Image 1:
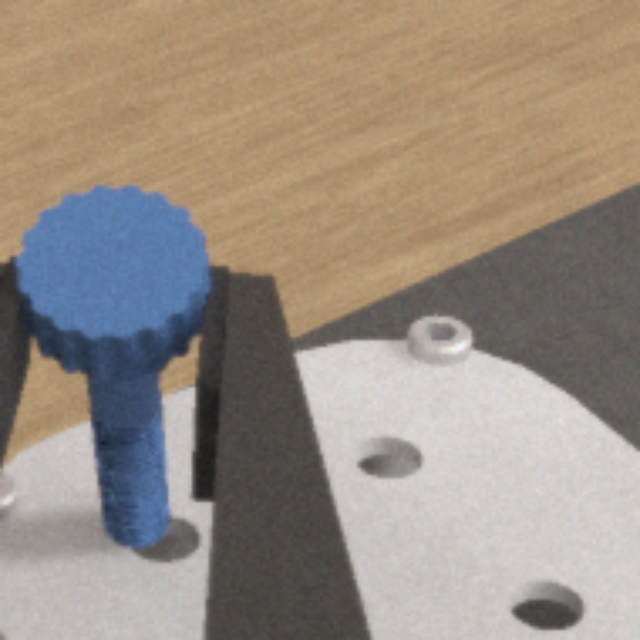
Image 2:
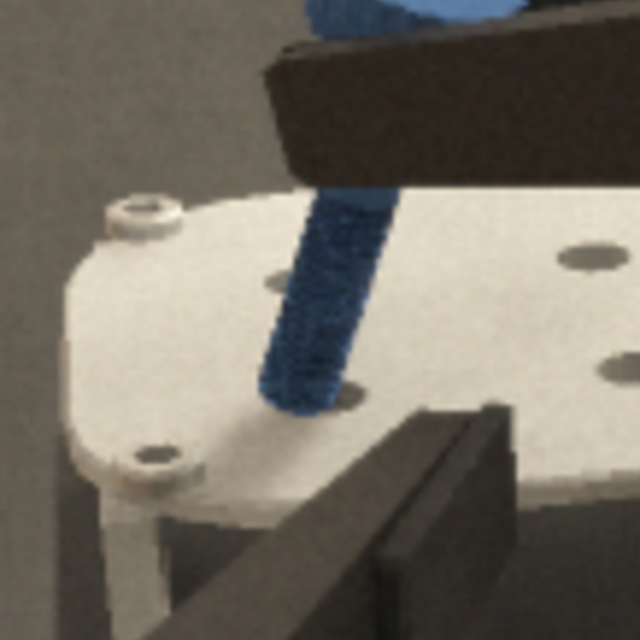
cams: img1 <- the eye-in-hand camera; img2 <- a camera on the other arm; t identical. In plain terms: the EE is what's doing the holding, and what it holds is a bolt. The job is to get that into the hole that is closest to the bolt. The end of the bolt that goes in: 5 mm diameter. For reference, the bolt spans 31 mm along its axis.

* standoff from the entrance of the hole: 1.0 mm
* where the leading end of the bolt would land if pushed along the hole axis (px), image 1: (136, 530)
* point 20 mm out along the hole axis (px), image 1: (165, 306)
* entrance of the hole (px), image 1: (164, 538)
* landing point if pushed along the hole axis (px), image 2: (296, 408)

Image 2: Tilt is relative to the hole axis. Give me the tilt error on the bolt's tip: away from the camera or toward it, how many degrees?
Away from the camera, 12°

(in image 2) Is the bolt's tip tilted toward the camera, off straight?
No.
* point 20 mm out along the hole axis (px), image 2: (302, 96)
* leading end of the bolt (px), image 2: (295, 394)
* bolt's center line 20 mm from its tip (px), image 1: (121, 363)
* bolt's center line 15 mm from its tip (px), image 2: (356, 197)

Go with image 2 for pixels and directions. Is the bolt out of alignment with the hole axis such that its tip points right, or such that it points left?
left

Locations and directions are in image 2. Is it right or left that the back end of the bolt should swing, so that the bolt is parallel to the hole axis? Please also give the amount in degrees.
left, 17°
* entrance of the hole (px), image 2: (324, 397)
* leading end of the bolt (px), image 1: (136, 520)

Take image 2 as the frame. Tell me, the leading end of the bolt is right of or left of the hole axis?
left

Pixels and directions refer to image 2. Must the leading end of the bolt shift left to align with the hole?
no

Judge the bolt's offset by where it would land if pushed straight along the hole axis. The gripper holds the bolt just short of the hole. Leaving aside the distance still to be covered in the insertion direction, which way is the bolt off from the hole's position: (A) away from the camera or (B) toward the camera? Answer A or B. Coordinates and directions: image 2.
B

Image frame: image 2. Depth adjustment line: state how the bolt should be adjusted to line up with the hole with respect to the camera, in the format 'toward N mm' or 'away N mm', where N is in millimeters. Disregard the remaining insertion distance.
away 1.3 mm
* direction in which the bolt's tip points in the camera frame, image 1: [0.02, 0.63, 0.78]

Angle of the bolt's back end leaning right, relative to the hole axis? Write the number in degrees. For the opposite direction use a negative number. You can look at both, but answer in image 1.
-3

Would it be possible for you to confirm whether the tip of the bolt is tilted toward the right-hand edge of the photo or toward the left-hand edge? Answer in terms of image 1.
It is tilted toward the right-hand edge.
